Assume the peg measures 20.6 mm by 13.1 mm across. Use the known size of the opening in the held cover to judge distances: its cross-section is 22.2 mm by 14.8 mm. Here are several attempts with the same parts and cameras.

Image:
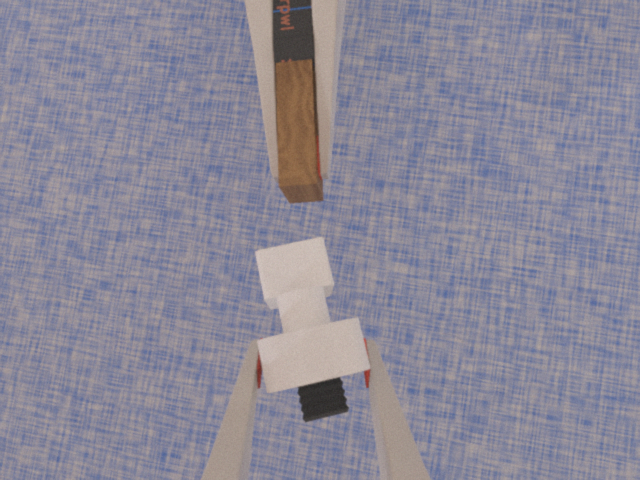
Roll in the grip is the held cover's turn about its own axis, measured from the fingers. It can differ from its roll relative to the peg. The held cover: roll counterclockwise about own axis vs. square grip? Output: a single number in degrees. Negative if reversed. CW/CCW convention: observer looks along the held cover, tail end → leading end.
0
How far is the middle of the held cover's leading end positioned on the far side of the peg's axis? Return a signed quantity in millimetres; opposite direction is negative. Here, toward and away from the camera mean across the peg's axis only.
-3.7
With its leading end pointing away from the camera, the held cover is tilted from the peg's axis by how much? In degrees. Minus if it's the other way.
+2
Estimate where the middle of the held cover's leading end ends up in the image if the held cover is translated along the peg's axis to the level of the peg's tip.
(288, 191)
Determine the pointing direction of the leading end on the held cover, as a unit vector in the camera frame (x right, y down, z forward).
[-0.22, -0.95, 0.24]

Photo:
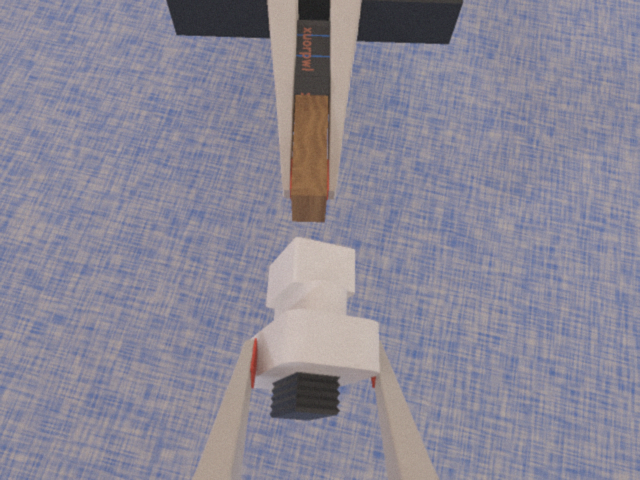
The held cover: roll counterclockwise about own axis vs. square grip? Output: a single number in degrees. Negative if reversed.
-21
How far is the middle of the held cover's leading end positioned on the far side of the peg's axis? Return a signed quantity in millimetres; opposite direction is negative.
-2.9
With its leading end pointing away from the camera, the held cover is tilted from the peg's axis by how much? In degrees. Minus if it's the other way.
0
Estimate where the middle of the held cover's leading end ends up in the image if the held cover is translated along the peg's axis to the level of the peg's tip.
(311, 205)
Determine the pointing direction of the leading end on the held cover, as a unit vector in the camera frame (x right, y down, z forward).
[0.04, -0.90, 0.43]

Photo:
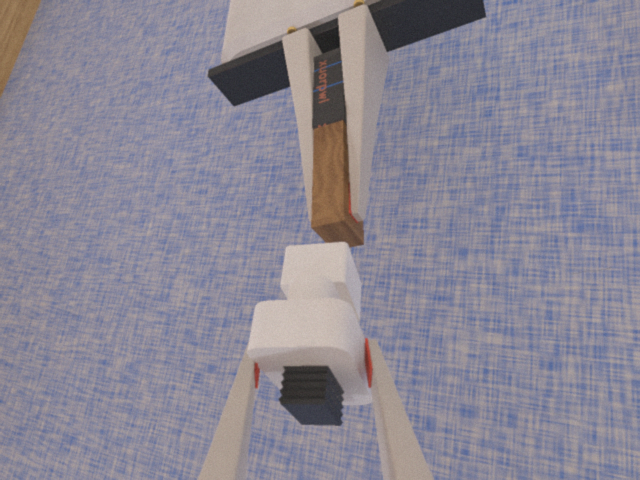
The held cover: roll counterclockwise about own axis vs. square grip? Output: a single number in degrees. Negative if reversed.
+15
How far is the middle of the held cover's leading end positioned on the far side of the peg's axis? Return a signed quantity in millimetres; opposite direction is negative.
-1.4
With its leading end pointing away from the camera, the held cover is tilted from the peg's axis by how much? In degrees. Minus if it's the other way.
+7
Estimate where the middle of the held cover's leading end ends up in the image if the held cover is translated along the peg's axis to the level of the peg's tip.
(325, 234)
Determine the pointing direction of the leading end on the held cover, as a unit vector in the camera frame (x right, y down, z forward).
[0.08, -0.82, 0.57]

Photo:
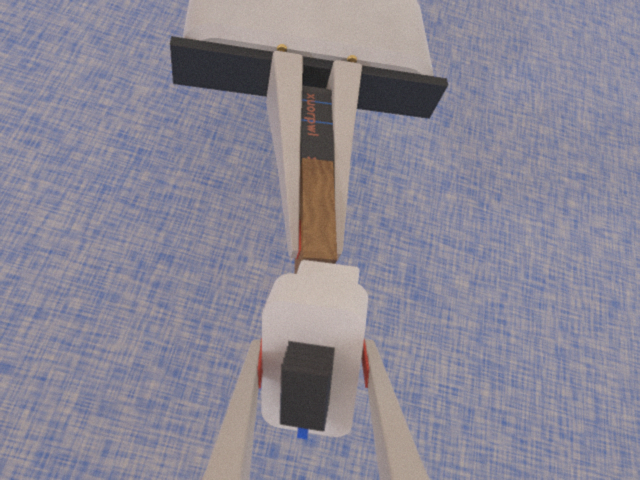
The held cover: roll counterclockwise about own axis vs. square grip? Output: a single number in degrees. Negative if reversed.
-3
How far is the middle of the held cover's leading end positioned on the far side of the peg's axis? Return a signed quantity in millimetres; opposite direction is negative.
+0.9
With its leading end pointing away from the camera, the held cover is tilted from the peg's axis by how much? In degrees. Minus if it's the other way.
+32
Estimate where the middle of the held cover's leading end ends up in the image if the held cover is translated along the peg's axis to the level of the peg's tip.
(326, 271)
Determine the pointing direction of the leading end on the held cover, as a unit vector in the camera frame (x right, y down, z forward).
[0.14, -0.47, 0.87]

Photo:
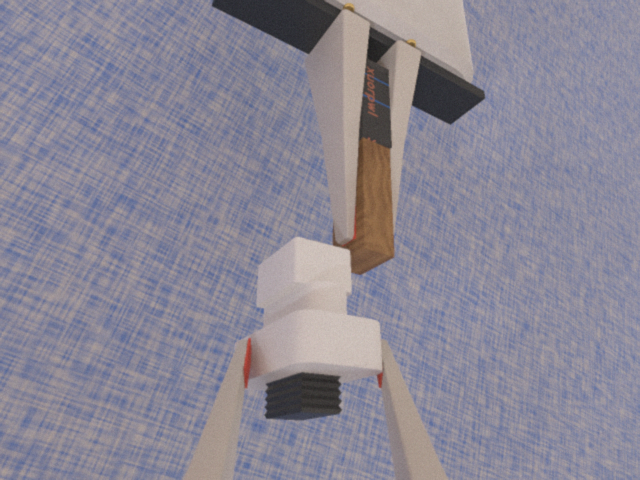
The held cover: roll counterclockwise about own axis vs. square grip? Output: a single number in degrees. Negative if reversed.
-30
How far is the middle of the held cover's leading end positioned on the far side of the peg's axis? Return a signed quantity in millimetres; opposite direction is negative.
-4.2
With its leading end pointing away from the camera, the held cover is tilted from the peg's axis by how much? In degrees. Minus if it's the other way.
-1
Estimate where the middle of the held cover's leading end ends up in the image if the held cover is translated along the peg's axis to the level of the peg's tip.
(302, 256)
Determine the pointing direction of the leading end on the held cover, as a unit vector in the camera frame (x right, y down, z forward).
[-0.01, -0.90, 0.43]

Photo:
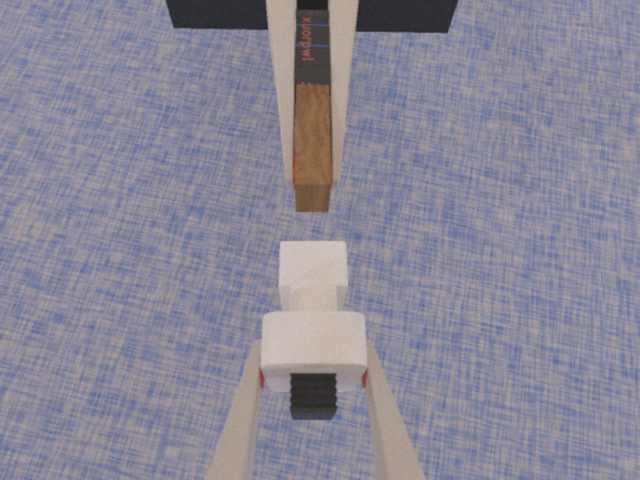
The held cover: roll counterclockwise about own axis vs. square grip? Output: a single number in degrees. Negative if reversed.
0
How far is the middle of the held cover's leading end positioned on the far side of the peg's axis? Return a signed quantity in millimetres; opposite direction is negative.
0.0
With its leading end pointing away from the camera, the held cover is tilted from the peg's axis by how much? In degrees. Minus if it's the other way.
0
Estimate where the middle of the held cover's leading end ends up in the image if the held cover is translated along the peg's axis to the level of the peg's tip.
(312, 198)
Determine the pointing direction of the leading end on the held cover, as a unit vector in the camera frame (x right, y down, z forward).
[-0.01, -0.90, 0.43]

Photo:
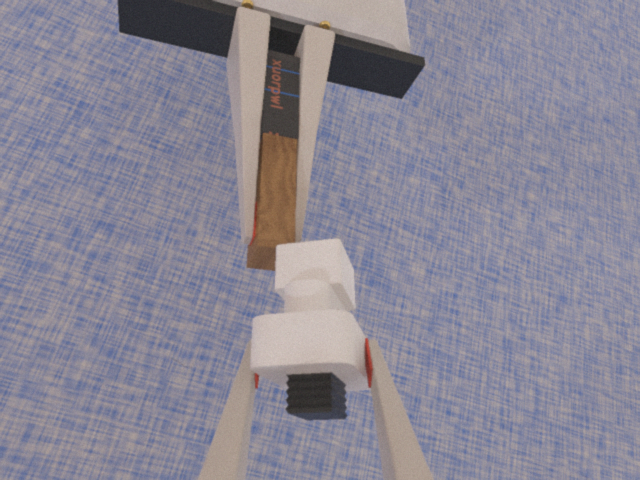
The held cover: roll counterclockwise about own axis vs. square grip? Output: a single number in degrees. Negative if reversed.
+15
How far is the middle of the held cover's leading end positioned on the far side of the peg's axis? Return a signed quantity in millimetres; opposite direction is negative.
-1.8
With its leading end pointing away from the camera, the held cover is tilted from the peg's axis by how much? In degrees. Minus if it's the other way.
0
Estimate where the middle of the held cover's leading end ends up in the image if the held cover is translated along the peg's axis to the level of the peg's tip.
(317, 258)
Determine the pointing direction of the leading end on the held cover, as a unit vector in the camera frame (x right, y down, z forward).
[-0.01, -0.90, 0.43]

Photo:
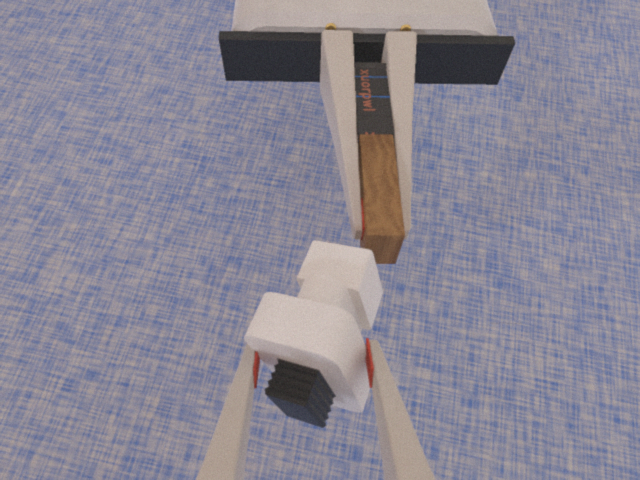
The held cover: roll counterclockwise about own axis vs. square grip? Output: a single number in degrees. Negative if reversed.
+16
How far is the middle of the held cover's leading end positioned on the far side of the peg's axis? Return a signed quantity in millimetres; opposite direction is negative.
+0.3
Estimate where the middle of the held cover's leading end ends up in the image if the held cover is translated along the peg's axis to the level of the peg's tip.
(348, 253)
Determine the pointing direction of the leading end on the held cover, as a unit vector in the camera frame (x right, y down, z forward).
[0.34, -0.80, 0.49]
